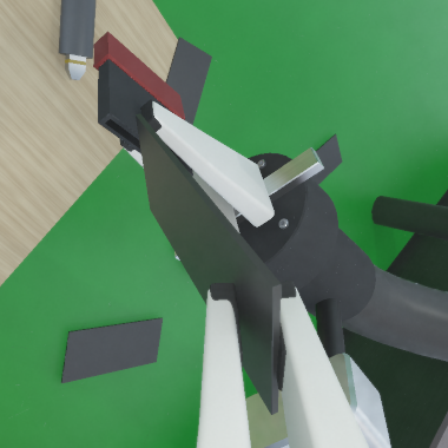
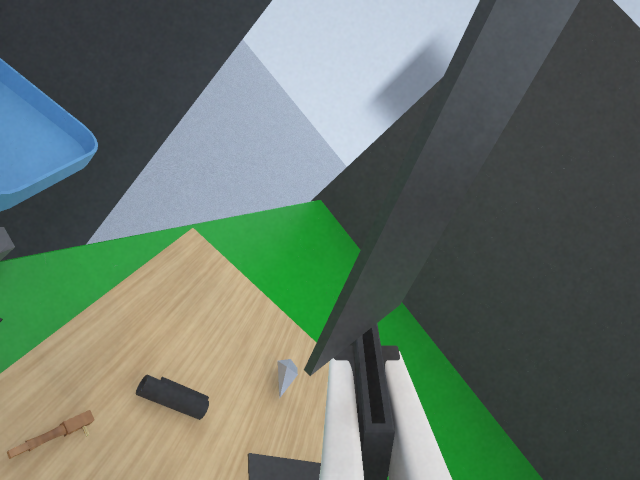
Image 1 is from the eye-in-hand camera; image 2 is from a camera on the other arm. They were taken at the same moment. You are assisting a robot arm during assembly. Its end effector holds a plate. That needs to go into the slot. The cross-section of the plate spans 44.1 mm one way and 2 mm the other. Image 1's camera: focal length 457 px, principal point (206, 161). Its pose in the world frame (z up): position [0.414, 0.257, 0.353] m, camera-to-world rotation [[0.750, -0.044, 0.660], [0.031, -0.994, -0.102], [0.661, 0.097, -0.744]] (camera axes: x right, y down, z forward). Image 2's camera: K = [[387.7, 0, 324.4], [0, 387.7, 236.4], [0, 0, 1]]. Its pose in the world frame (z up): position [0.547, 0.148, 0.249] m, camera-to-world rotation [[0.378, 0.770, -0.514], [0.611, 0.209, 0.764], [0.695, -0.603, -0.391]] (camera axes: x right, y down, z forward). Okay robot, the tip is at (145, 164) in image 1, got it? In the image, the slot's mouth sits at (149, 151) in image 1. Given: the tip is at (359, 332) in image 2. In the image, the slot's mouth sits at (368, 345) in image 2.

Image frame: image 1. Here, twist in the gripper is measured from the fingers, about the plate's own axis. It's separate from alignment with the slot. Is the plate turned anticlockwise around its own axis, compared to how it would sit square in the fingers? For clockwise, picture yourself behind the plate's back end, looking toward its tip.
Yes

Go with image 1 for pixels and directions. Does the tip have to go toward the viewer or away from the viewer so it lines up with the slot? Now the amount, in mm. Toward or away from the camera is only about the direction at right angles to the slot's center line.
2.0 mm toward

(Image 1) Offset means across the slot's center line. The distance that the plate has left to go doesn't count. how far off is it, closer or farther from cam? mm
farther, 2.0 mm

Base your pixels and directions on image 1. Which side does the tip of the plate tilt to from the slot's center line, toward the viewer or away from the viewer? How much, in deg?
13 degrees away

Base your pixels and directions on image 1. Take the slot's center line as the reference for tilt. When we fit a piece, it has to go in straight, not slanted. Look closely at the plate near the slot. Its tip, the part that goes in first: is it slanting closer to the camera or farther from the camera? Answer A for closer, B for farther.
B

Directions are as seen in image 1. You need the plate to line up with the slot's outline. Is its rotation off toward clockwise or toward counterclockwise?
It's off toward clockwise.

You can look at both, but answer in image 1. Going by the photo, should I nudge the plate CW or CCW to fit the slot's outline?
Nudge it 39° CCW.

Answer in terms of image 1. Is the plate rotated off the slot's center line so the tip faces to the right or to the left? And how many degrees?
14 degrees left
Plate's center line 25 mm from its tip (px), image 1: (166, 194)
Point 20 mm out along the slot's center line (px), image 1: (153, 186)
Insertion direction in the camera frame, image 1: [-0.17, -0.66, 0.73]
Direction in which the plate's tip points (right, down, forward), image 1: [-0.41, -0.43, 0.80]
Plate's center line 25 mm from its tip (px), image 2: (399, 258)
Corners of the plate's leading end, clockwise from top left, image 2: (303, 370), (394, 301), (399, 305), (309, 376)
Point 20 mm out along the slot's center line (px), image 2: (373, 288)
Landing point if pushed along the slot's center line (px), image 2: (358, 346)
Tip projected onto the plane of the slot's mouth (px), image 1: (144, 155)

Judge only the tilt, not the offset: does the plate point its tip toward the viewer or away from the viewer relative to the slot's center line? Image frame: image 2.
Toward

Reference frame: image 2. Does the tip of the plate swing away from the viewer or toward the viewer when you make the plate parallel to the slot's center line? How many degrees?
3 degrees away
